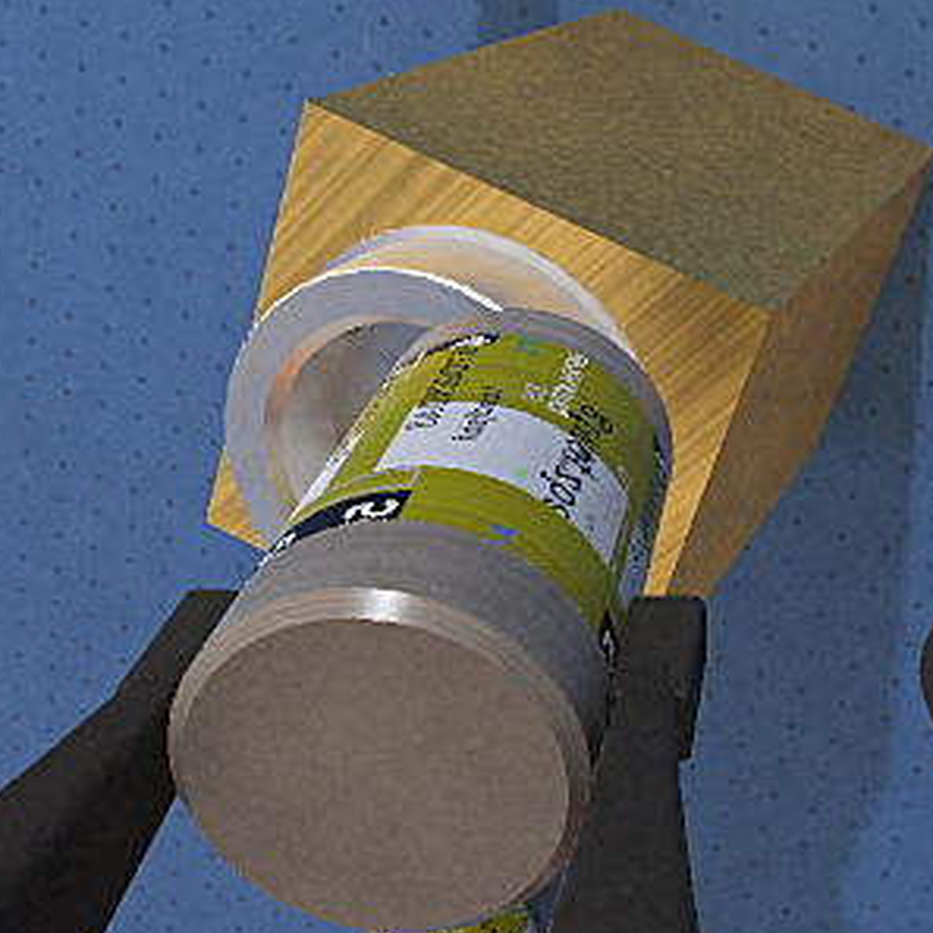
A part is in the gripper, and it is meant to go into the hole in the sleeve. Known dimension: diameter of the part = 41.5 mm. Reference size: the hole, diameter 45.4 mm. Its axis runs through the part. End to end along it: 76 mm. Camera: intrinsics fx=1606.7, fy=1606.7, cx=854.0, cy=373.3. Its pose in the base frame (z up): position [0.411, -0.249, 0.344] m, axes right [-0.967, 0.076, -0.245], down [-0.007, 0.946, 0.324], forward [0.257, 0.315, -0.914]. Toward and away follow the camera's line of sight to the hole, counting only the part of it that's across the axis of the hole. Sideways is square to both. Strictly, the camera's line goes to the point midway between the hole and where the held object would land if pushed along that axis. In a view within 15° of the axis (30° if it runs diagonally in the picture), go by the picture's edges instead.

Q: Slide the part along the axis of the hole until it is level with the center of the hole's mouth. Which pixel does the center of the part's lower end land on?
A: x=551, y=420
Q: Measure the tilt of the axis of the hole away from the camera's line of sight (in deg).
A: 37
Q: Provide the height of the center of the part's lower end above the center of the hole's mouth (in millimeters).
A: 8.0
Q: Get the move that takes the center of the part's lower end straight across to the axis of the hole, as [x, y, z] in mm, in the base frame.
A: [24.6, 8.4, 0.0]
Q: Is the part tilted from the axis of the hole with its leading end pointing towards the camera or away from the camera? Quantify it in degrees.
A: 8 degrees away
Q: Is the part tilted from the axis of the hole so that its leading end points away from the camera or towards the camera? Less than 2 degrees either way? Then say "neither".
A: Away
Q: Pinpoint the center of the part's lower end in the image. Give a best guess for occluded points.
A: x=527, y=440
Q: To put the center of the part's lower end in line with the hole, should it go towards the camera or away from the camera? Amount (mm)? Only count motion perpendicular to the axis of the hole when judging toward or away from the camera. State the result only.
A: 24.9 mm away
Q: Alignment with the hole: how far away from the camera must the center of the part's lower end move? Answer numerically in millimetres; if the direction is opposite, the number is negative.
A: 24.9
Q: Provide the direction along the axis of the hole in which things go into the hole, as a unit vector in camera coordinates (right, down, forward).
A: [0.25, -0.32, 0.91]
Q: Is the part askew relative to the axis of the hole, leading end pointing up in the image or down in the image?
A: Up
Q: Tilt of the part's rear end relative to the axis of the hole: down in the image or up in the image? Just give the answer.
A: Down
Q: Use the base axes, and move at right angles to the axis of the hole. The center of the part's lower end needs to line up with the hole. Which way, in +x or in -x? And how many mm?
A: 24.6 mm +x
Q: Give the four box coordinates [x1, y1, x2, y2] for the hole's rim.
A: [275, 326, 548, 605]
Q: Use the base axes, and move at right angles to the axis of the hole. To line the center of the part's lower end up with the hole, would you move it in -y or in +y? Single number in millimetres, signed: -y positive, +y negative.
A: -8.4
